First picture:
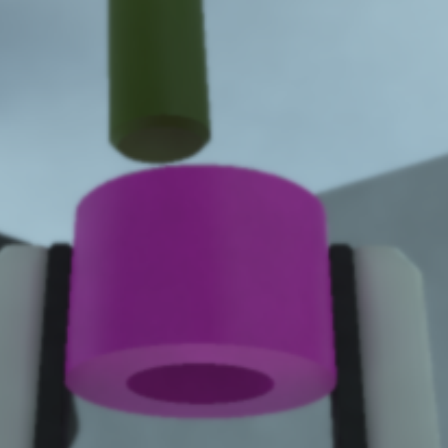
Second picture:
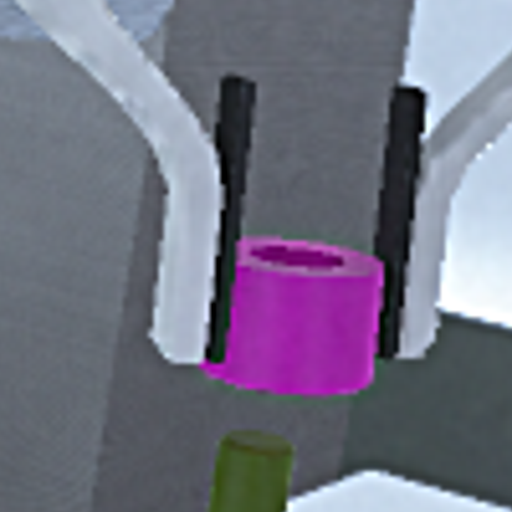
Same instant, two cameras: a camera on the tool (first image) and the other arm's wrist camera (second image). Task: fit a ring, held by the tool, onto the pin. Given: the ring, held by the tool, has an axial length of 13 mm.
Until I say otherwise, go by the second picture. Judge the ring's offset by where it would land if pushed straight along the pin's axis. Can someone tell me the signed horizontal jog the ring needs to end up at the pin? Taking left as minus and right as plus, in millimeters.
-1.6 mm
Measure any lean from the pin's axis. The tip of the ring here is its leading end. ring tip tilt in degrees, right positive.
2.6
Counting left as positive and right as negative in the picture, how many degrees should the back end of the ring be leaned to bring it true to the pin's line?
-2.6°
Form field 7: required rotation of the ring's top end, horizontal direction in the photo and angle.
Right, 2.6°
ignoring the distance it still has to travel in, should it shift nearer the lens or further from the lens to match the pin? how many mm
nearer the lens, 3.1 mm
